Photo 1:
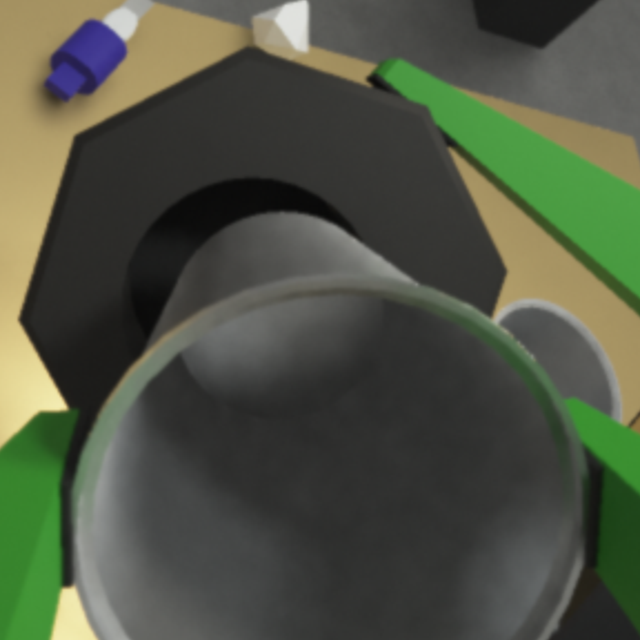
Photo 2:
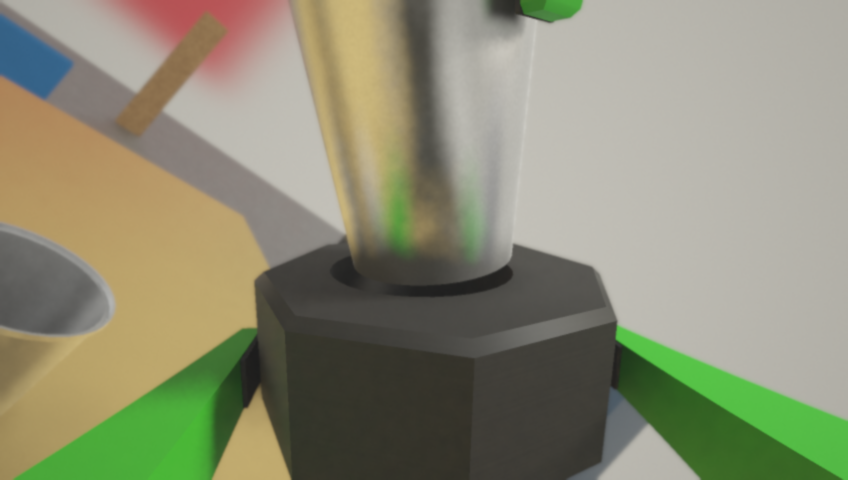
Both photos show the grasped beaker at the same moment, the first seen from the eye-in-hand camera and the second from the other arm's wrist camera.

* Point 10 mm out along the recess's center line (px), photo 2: [422, 231]
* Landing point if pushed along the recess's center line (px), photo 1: [277, 313]
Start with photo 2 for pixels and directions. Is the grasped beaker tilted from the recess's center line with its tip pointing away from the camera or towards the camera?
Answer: Away
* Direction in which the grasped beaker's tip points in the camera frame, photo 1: [-0.08, -0.20, 0.98]
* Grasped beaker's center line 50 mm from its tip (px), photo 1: [311, 441]
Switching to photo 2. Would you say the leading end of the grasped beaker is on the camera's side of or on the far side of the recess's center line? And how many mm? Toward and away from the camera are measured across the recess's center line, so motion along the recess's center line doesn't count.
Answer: Camera's side, 4 mm
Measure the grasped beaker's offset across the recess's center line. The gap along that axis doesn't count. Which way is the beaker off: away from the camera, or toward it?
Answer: toward
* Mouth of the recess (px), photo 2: [421, 267]
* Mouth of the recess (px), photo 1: [251, 306]
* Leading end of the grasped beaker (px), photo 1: [280, 319]
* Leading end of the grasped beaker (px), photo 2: [432, 255]
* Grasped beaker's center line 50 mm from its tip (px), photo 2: [417, 48]
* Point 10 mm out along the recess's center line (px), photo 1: [255, 318]
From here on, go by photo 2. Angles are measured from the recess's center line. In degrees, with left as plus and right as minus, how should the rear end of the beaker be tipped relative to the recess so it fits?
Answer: -5°
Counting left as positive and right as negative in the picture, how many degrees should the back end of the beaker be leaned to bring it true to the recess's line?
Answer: -5°
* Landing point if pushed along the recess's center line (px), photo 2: [431, 272]
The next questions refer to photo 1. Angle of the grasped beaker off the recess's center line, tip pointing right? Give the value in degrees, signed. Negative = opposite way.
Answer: 1
